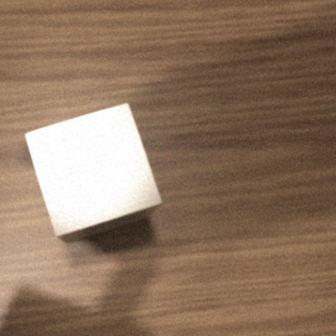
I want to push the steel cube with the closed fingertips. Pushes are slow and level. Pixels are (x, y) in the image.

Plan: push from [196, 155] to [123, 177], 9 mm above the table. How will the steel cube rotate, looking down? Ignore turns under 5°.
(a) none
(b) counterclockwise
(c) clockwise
a
